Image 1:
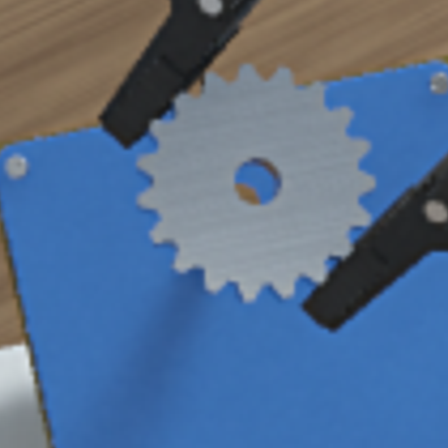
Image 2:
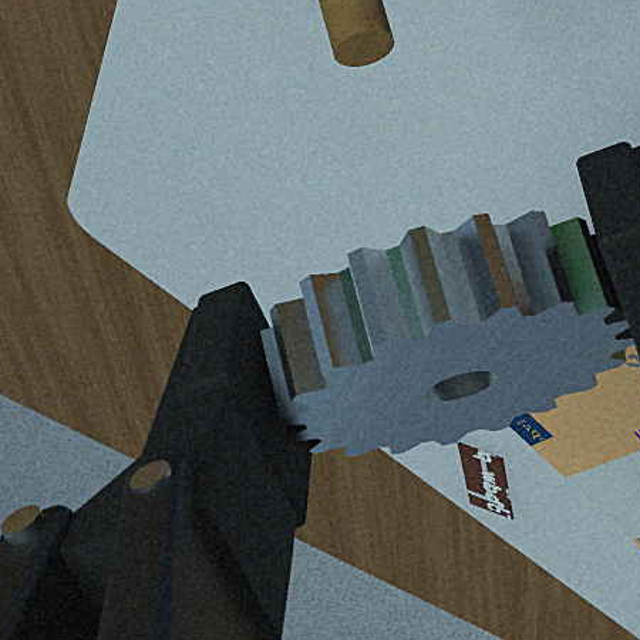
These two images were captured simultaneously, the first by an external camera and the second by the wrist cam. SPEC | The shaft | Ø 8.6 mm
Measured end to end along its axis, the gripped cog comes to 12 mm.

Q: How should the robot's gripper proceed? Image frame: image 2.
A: It's lined up and straight, so guide it straight on.
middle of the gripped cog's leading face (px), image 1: [253, 187]
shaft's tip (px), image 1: [239, 203]
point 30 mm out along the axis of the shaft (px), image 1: [249, 191]
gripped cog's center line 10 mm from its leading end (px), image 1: [256, 182]
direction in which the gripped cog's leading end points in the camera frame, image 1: [-0.21, 0.01, 0.98]
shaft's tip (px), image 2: [364, 48]
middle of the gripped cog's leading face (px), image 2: [436, 301]
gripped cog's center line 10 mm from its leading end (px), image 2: [457, 372]
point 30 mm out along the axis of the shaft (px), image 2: [419, 240]
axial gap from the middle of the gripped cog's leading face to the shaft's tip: 38.8 mm
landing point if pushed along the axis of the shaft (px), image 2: [364, 48]
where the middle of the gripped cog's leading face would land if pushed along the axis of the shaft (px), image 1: [239, 203]
